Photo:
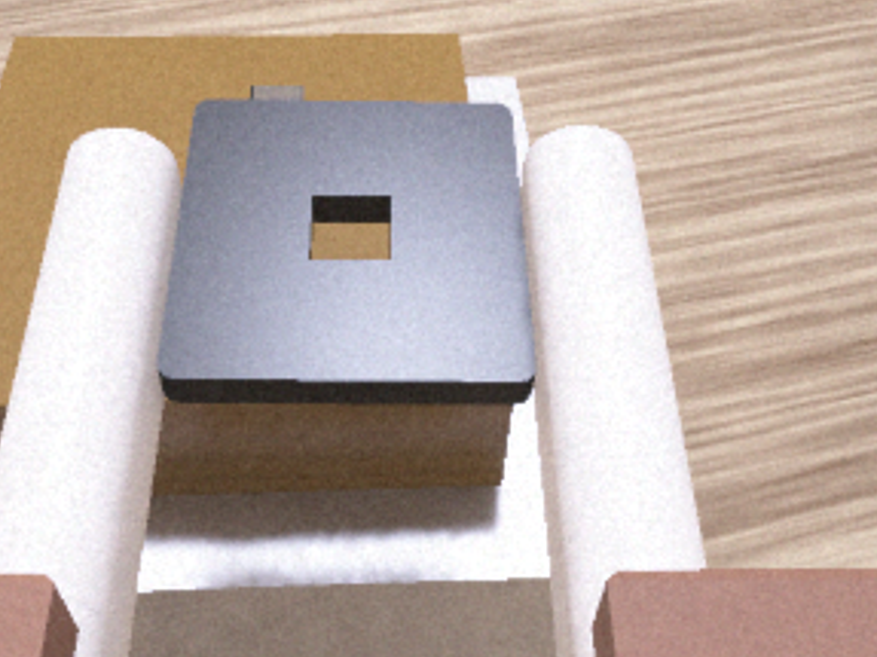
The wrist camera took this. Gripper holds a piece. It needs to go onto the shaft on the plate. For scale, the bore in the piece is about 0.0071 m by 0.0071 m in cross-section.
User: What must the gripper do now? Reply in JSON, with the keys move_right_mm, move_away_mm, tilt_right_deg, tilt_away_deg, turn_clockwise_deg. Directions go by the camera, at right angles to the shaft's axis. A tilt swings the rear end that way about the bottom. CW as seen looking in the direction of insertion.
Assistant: {"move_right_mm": -7.0, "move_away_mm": 27.7, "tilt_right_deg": 1, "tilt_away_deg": 8, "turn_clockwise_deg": -2}
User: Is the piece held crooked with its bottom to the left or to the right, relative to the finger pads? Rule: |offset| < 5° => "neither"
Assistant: neither
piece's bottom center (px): (351, 254)
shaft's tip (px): (276, 99)
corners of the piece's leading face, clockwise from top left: (199, 127), (507, 131), (532, 407), (160, 404)
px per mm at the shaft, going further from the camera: 5.7
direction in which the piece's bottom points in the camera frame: [-0.02, 0.68, 0.73]
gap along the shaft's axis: 4 mm
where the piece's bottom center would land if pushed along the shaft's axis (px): (350, 283)
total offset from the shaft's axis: 29 mm
